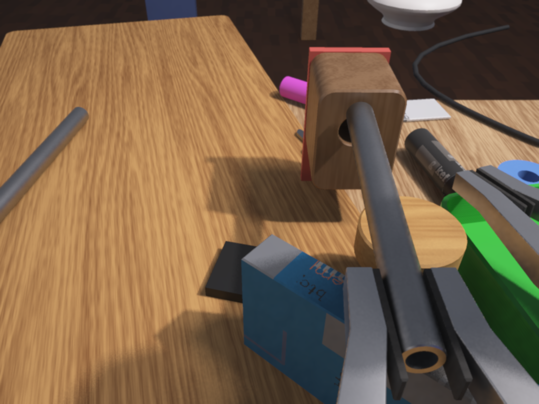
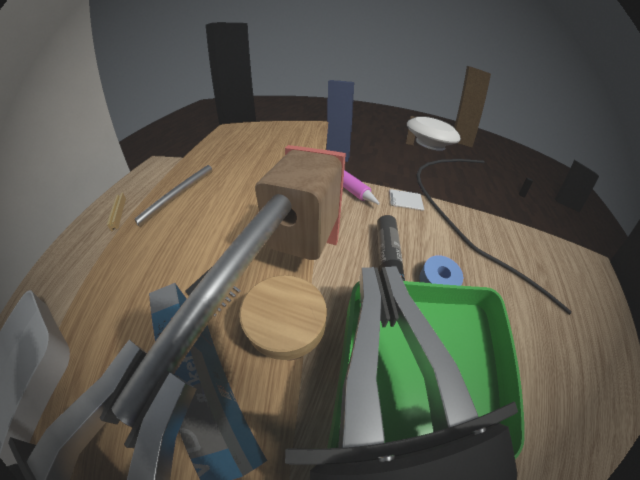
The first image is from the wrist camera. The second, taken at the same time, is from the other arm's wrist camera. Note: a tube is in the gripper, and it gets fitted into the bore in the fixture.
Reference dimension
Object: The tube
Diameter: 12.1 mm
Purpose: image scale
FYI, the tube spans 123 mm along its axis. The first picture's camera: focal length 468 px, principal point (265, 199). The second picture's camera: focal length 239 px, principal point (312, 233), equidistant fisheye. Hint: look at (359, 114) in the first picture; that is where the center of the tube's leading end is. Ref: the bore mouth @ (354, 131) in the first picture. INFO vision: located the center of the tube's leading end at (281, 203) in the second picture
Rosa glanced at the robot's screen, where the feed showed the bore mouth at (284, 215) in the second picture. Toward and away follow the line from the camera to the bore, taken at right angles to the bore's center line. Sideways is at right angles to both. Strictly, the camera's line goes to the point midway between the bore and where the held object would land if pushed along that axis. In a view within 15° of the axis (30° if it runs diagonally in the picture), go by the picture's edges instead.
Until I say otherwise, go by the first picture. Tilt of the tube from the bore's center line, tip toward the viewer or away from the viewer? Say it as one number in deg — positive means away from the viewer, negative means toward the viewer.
1

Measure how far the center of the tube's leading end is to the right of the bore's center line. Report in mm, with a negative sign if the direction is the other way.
4.3

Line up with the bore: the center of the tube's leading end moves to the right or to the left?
left

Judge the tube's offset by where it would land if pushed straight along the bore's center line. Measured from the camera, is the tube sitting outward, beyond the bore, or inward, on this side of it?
Inward

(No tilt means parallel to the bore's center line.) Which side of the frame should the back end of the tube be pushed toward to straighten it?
Right

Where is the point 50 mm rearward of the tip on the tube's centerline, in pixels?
(376, 180)

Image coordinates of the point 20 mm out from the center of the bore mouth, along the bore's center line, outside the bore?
(362, 155)

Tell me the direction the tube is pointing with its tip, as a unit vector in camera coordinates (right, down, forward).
[0.04, -0.62, 0.78]

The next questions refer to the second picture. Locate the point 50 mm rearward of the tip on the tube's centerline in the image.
(226, 272)

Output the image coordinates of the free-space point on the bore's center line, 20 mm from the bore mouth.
(268, 238)

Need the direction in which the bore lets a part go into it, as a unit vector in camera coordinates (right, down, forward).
[0.34, -0.66, 0.67]

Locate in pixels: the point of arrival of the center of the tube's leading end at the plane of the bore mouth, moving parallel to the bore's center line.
(283, 201)

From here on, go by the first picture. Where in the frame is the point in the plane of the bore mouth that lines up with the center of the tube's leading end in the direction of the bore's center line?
(358, 111)
